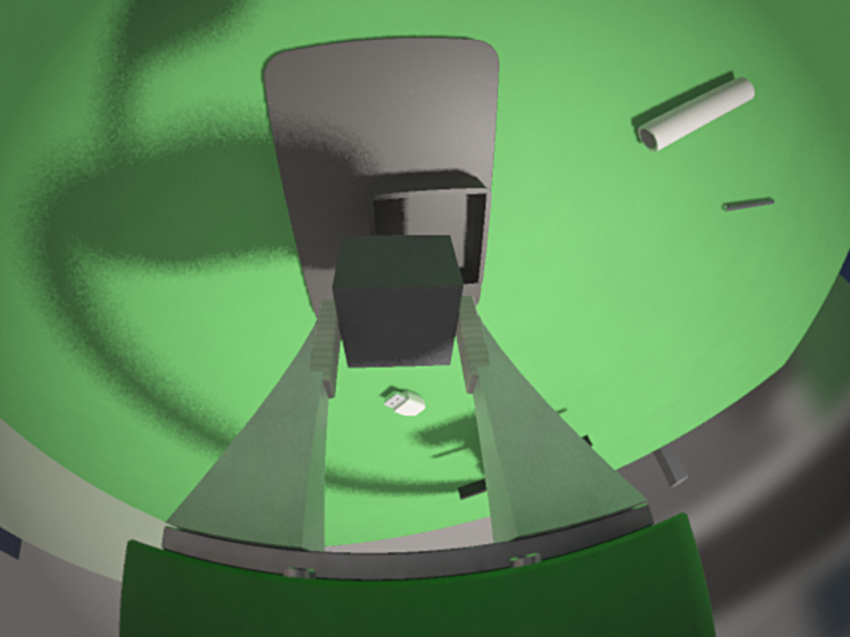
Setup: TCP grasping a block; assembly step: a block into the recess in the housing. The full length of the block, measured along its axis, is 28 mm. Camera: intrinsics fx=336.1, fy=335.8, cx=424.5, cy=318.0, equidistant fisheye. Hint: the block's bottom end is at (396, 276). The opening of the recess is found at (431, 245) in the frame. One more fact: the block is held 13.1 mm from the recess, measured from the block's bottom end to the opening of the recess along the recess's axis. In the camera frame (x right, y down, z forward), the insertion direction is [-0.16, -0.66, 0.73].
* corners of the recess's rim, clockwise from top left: (372, 200), (487, 193), (478, 283), (382, 293)
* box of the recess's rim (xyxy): [372, 193, 487, 293]
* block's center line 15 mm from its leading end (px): (397, 304)
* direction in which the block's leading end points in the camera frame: [-0.08, -0.71, 0.70]
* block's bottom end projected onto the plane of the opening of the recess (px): (393, 257)

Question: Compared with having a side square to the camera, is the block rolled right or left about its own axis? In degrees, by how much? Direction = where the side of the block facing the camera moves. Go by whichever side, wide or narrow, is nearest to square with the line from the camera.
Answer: 1° right

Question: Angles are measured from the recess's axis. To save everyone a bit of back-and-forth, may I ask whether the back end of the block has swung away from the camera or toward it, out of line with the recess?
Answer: Away

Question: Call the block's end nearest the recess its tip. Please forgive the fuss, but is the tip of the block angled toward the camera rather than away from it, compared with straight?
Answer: Yes

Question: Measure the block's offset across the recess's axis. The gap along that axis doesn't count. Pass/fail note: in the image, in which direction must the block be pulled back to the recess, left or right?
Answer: Right

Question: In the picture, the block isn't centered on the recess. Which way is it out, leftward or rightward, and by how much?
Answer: Leftward, 15.5 mm

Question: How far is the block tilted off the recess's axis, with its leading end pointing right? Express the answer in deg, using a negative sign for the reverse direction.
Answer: 5

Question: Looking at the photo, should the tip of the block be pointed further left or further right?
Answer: It should be pointed further left.

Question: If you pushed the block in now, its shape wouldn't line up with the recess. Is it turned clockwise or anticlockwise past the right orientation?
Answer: It's turned clockwise past it.

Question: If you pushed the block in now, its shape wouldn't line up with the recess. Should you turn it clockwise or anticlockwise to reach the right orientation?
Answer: Turn it anticlockwise.

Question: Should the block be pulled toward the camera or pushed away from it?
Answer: pulled

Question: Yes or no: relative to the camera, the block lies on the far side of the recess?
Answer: Yes
